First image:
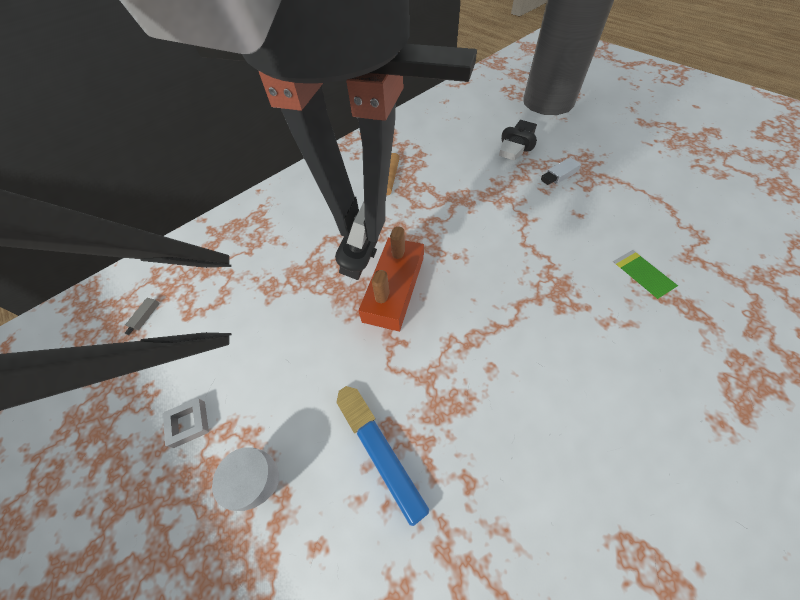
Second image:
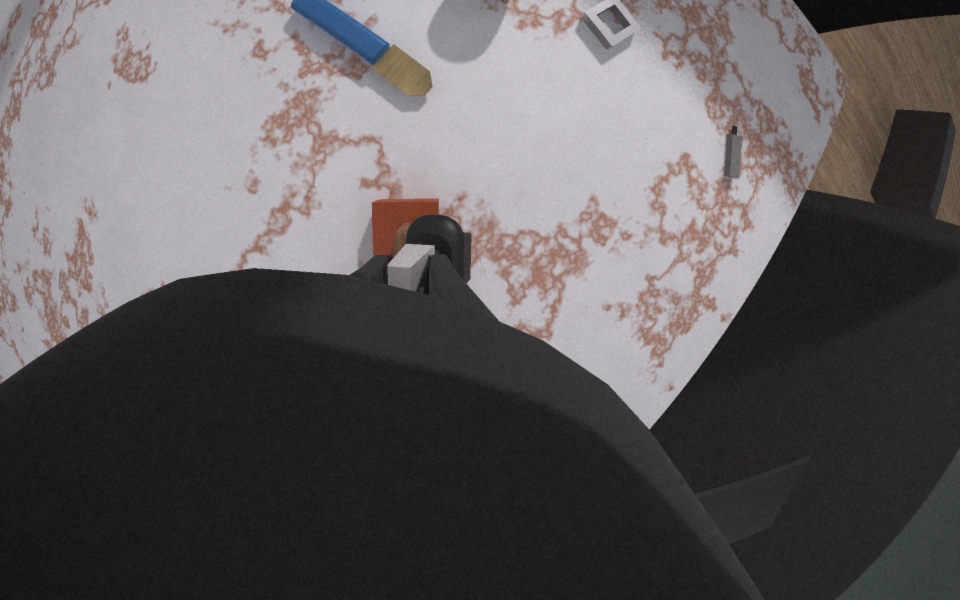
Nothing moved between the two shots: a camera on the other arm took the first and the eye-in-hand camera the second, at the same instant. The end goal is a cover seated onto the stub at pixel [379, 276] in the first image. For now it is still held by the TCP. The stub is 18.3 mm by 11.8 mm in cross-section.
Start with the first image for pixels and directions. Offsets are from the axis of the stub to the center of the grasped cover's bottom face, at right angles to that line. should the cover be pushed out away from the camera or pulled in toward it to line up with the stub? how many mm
pulled in toward the camera, 15.7 mm

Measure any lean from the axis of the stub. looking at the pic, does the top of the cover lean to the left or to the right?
right

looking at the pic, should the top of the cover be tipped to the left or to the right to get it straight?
left

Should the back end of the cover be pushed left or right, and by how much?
Left, 15°

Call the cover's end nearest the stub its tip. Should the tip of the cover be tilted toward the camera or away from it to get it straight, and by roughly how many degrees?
Toward the camera, 9°

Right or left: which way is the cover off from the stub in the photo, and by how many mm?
Left, 20.3 mm
